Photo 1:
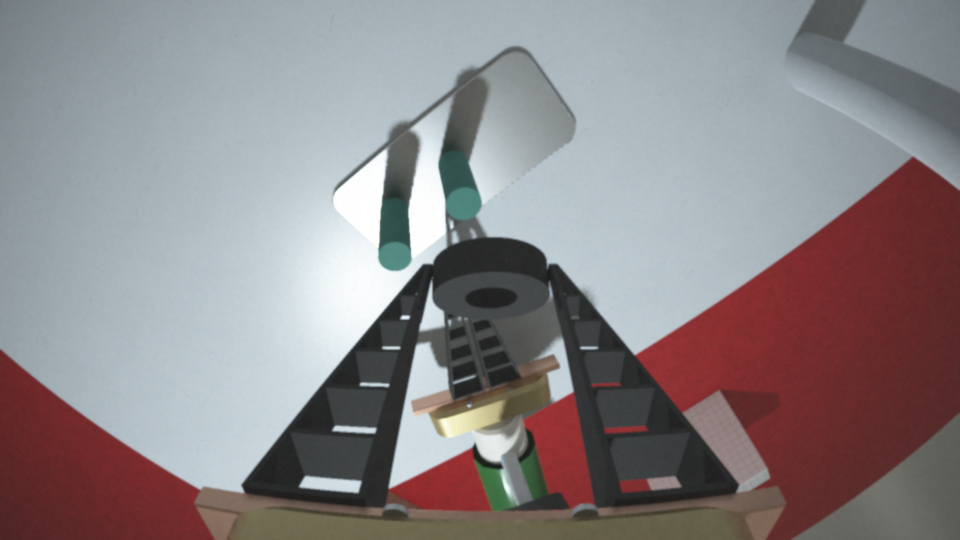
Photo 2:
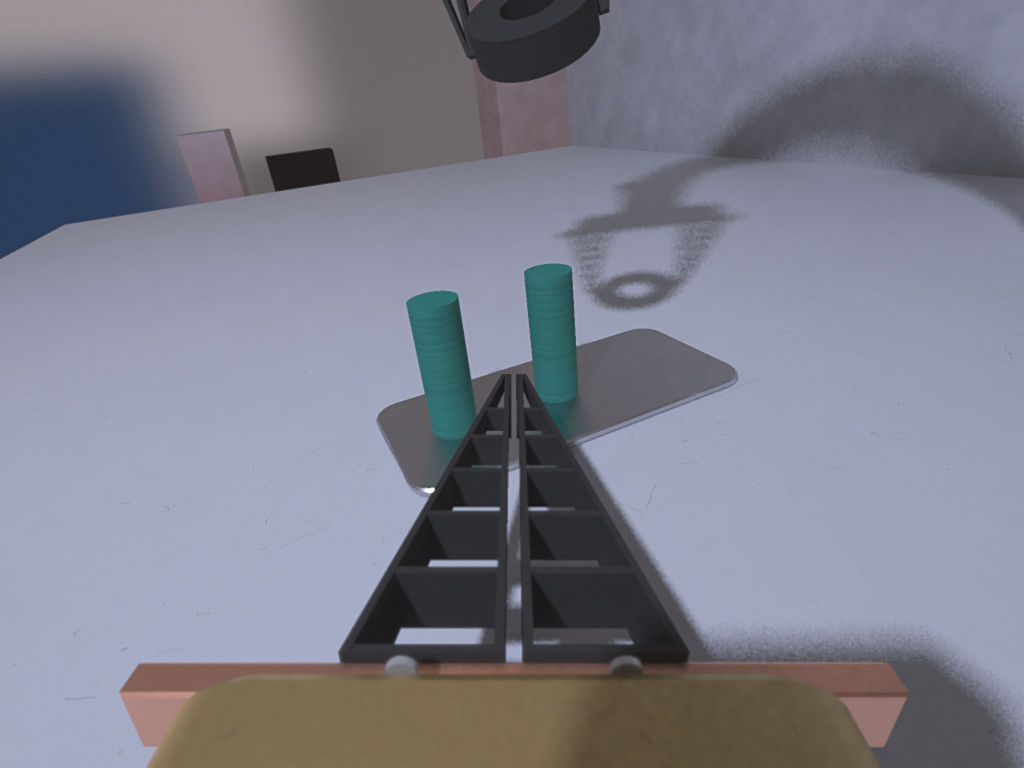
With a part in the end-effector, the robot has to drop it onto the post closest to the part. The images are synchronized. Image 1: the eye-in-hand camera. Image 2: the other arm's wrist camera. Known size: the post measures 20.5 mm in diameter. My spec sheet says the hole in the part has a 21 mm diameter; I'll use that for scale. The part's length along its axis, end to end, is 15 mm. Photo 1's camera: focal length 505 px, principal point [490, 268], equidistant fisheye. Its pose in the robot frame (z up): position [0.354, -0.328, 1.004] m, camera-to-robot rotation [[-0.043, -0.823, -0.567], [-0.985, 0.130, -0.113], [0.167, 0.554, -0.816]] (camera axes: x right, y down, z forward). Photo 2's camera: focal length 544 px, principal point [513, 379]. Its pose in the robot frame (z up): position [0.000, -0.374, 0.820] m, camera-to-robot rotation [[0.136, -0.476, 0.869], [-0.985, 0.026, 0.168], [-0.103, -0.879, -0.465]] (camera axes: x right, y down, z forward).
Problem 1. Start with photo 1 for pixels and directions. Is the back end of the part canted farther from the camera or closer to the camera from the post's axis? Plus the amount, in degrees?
Farther, 27 deg

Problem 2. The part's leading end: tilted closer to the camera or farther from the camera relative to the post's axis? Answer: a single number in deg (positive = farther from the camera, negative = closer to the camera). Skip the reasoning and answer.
-27

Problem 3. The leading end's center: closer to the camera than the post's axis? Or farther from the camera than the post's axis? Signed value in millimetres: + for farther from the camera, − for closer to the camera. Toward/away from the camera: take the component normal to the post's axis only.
-12

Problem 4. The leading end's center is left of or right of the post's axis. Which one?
Right

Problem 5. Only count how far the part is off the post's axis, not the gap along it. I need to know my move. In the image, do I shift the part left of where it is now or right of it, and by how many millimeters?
Left of it, 4 mm

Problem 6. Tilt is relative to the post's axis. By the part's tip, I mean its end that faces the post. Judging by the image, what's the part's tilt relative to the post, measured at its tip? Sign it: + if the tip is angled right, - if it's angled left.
13°

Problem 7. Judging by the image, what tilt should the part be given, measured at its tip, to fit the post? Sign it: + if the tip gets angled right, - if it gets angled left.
-13°
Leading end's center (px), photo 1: [489, 265]
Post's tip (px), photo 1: [464, 204]
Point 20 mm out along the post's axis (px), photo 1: [468, 221]
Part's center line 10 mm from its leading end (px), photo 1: [490, 287]
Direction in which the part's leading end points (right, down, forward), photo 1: [-0.03, -0.89, 0.45]
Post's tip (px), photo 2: [547, 270]
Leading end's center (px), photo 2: [538, 45]
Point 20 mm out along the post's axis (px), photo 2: [544, 222]
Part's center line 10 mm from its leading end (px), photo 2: [531, 17]
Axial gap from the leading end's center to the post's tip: 82 mm
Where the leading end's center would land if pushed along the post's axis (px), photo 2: [553, 261]
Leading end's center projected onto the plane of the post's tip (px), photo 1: [464, 183]

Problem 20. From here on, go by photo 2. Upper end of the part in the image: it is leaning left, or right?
left

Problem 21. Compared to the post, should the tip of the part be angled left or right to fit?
Left.
